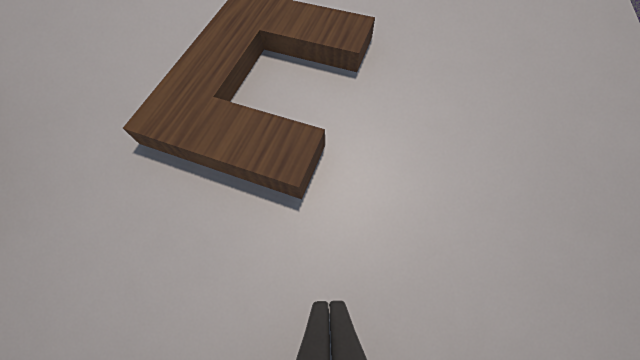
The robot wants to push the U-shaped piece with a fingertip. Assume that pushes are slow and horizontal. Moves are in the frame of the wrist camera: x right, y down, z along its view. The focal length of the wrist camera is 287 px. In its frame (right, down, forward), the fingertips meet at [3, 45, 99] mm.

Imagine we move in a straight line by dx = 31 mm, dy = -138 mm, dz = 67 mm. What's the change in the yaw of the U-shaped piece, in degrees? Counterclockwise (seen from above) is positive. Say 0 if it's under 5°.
0
